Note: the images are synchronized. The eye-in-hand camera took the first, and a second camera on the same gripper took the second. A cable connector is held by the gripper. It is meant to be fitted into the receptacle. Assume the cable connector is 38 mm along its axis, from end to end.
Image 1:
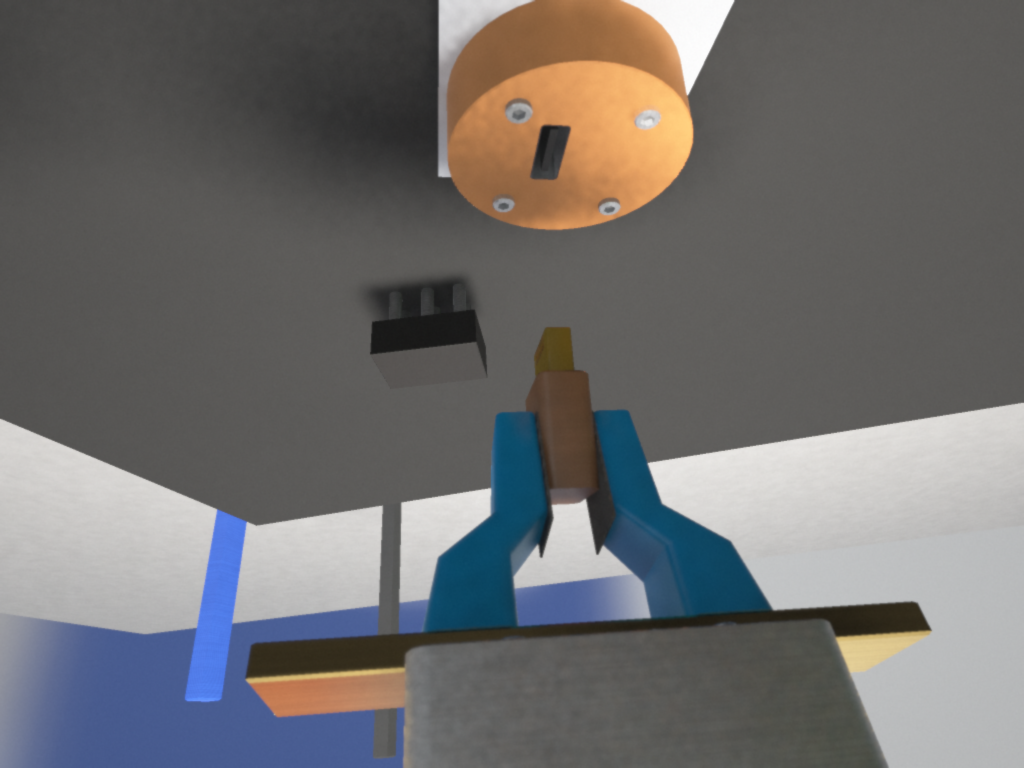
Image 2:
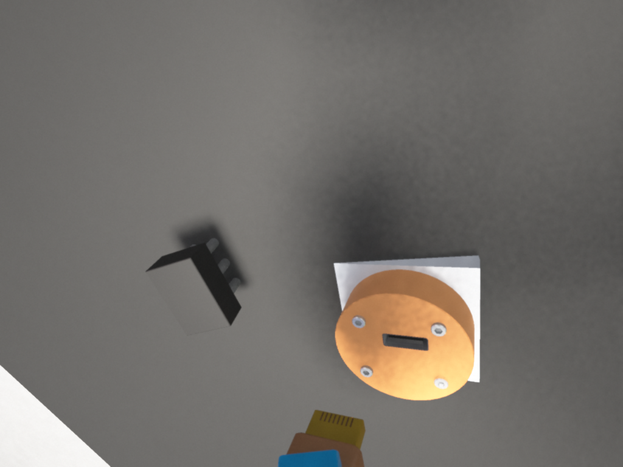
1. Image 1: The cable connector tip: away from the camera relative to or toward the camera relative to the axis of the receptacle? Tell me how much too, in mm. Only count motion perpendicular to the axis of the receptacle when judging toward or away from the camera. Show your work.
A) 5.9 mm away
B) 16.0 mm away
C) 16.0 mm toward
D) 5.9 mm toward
Image 1: tip at (551, 342), receptacle at (549, 153)
Image 2: tip at (339, 419), receptacle at (405, 342)
Let g be the gap along the axis, d the offset away from image 1's camera, and s the offset to the right in image 1
s ≈ -3.0 mm
In image 1 it looks 42.9 mm out along the axis: 0.77 g + 0.64 d + 0.01 s = 42.9
In image 2 it looks -15.7 mm across the axis (right is positive): -0.9 d + 0.43 s = -15.7
Solving: g = 42.4 mm, d = 16.0 mm
Final answer: B
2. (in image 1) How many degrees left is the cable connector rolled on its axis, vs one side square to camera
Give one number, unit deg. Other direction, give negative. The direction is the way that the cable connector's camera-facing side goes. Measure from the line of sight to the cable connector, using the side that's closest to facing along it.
-12
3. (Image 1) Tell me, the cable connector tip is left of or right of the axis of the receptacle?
Left
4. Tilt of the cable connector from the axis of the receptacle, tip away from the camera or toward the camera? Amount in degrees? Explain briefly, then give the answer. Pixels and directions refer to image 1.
If it were straight, the cable connector would be seen about 67° from end-on
It's seen about 67° from end-on
Its rear end leans 67 - 67 = 0°
Final answer: 0 degrees
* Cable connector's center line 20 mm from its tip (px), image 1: (557, 421)
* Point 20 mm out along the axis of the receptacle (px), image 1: (555, 224)
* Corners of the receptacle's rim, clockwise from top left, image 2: (382, 333), (427, 338), (428, 350), (384, 345)
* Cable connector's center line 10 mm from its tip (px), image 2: (330, 445)
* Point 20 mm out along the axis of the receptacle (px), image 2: (397, 377)
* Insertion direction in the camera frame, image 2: [0.35, -0.45, 0.82]
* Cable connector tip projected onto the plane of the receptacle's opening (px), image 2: (367, 338)
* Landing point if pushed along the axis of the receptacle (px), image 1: (540, 195)
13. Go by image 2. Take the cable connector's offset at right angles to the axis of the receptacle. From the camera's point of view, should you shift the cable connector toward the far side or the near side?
The near side
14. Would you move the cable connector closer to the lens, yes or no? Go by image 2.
Yes
